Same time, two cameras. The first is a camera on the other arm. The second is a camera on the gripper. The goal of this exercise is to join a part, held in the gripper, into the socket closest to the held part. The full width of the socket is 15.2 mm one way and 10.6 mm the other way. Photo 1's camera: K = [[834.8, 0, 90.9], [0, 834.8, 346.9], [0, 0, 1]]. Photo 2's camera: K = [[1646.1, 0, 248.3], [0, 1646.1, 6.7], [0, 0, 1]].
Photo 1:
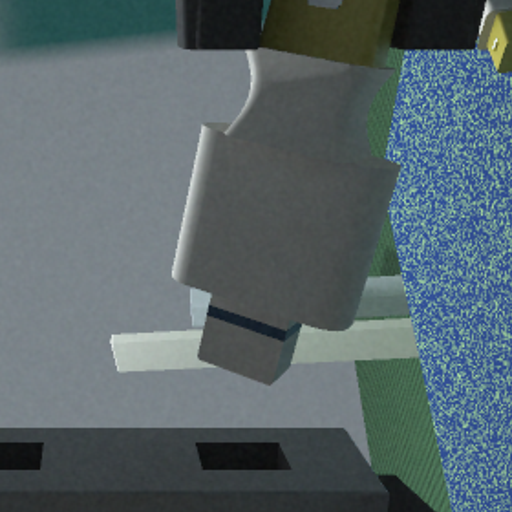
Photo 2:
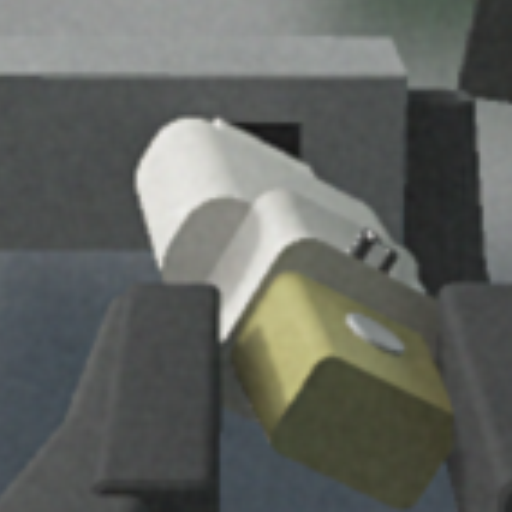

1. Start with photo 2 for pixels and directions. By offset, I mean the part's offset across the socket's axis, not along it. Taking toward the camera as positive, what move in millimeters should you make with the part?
-2.9 mm

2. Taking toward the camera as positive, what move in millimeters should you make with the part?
-2.9 mm

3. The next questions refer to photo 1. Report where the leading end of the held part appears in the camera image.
[242, 365]

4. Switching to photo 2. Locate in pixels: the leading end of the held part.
[243, 171]

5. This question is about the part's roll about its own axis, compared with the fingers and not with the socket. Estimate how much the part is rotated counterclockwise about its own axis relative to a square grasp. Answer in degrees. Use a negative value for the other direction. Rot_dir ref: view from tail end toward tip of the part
-30.9

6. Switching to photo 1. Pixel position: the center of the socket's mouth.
[241, 455]

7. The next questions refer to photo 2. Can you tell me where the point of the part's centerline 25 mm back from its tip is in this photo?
[279, 248]

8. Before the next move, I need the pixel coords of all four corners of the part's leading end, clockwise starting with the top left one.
[217, 119], [304, 165], [269, 223], [182, 177]

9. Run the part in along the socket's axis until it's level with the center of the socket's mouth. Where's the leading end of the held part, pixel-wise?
[243, 139]

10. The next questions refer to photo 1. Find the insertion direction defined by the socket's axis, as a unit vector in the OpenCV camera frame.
[0.00, 0.94, 0.33]

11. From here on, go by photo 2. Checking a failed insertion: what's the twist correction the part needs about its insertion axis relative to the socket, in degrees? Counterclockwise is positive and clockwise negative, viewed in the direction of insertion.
30.6°

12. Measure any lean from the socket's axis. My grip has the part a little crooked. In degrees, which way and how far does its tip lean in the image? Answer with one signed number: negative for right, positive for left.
8.9°

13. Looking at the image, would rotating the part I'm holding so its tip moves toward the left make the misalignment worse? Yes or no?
Yes

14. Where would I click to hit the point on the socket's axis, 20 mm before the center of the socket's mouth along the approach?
[246, 203]

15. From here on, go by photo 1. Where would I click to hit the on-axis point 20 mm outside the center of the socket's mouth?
[249, 348]

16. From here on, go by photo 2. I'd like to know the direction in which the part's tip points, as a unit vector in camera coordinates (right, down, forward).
[-0.16, -0.24, 0.96]

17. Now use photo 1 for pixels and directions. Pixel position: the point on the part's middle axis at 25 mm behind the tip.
[278, 226]

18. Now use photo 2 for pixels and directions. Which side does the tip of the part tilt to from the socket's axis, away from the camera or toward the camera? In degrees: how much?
4.4° toward

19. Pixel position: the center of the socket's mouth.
[245, 160]

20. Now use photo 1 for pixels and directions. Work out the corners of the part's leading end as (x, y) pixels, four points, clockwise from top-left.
[198, 359], [218, 346], [286, 370], [269, 386]

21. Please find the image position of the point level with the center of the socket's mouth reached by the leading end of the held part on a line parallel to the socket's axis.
[237, 448]

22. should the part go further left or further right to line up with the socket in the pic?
further right
